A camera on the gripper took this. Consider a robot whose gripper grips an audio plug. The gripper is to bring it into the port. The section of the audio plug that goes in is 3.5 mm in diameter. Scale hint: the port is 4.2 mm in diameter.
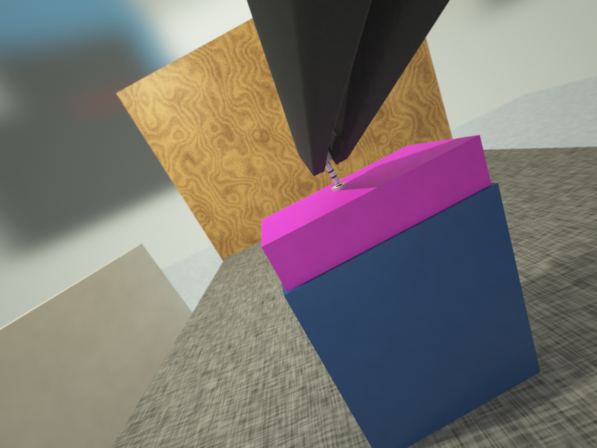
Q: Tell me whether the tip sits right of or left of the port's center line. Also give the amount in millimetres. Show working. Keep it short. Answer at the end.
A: Tip at [337, 183], port at [338, 185]
Gap along the axis ≈ 1.1 mm
Pushed straight in, it lands at [338, 185]
Its miss has a component of 0.6 px left
Scale that way ≈ 1.78 px/mm
Offset = 0.6 / 1.78 = 0.3 mm
Answer: Left, 0.3 mm

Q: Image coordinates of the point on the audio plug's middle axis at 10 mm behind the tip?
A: [329, 168]

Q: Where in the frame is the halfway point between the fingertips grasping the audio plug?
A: [322, 157]

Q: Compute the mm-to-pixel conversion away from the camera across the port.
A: 0.4
